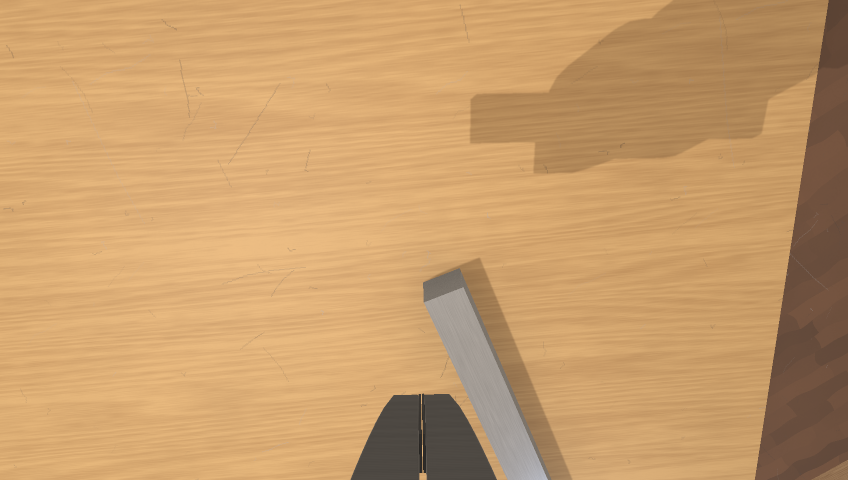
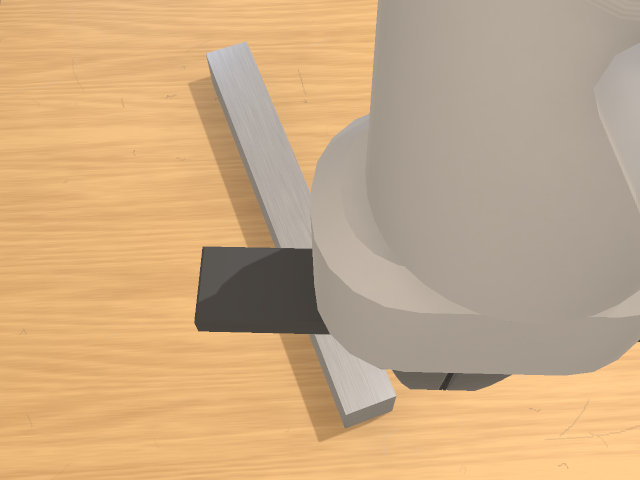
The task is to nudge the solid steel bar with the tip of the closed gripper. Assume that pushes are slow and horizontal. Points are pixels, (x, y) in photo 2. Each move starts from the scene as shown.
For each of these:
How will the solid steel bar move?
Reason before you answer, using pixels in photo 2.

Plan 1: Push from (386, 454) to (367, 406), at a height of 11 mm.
Center of mass: (291, 217)
The line of the push goes through the center of mass.
That leaves almost no lever to turn it.
Answer: It slides along with almost no turn.

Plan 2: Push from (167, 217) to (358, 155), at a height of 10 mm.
Center of mass: (291, 217)
Looking along the push, its line passes 22 mm left of the center of mass.
Pushing on the left turns it clockwise.
Answer: It slides, and turns clockwise by about 35° (seen from above).

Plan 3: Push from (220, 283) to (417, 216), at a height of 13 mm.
Center of mass: (291, 217)
Looking along the push, its line passes 20 mm right of the center of mass.
Pushing on the right turns it counterclockwise.
Answer: It slides, and turns counterclockwise by about 45° (seen from above).

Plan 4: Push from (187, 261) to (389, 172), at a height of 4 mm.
Center of mass: (291, 217)
Looking along the push, its line passes 5 mm left of the center of mass.
Pushing on the left turns it clockwise.
Answer: It slides, and turns clockwise by about 20° (seen from above).

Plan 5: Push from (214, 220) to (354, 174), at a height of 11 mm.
Center of mass: (291, 217)
Looking along the push, its line passes 12 mm left of the center of mass.
Pushing on the left turns it clockwise.
Answer: It slides, and turns clockwise by about 30° (seen from above).

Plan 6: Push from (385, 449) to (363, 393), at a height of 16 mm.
Center of mass: (291, 217)
The line of the push goes through the center of mass.
That leaves almost no lever to turn it.
Answer: It slides along with almost no turn.
